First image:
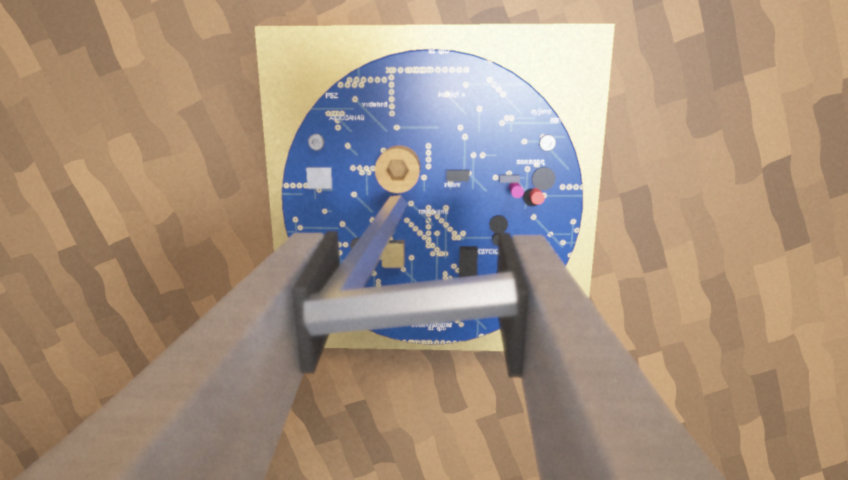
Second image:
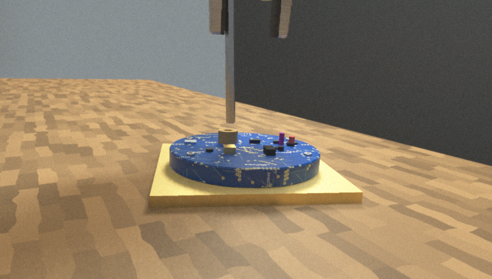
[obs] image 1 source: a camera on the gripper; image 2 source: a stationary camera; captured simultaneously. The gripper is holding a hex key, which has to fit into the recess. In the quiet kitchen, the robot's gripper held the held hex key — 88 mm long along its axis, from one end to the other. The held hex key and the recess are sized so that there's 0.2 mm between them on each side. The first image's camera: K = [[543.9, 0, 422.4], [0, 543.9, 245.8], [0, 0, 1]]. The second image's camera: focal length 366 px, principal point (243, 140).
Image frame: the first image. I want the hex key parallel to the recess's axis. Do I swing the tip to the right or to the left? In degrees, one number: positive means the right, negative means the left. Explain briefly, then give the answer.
Tip at (397, 204)
50 mm back along its center line: (368, 251)
If it were straight, that would be at (377, 253)
The difference has a component of 9.2 px to the left
At about 4.49 px/mm, that's 9.2 / 4.49 = 2.0 mm
Its tail end leans asin(2.0 / 50) = 2° that way, so its tip points to the right
Final answer: -2
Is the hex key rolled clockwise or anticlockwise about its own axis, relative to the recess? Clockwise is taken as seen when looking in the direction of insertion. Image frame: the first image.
anticlockwise
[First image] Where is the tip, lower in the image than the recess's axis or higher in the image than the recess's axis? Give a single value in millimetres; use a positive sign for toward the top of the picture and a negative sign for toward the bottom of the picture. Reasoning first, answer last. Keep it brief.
Tip at (397, 204), recess at (397, 170)
Gap along the axis ≈ 6.9 mm
Pushed straight in, it lands at (399, 200)
Its miss has a component of 29.4 px toward the bottom of the picture
Scale that way ≈ 3.1 px/mm
Offset = 29.4 / 3.1 = 9.5 mm
Final answer: -9.5
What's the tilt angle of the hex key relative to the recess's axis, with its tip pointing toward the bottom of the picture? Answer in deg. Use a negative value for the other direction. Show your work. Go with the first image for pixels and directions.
Tip at (397, 204)
50 mm back along its center line: (368, 251)
If it were straight, that would be at (377, 253)
The difference has a component of 2.0 px toward the top of the picture
At about 4.31 px/mm, that's 2.0 / 4.31 = 0.5 mm
Its tail end leans asin(0.5 / 50) = 1° that way, so its tip points toward the bottom of the picture
Final answer: 1
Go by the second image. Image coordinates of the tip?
(230, 122)
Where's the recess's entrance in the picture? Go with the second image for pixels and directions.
(228, 130)
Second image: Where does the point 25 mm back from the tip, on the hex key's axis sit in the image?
(230, 86)
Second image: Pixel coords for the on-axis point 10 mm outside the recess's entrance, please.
(228, 116)
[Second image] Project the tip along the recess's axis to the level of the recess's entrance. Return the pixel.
(230, 132)
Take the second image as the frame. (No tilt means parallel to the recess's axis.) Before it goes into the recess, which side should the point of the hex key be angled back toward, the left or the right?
It should be angled back toward the left.
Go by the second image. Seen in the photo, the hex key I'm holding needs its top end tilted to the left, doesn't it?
No
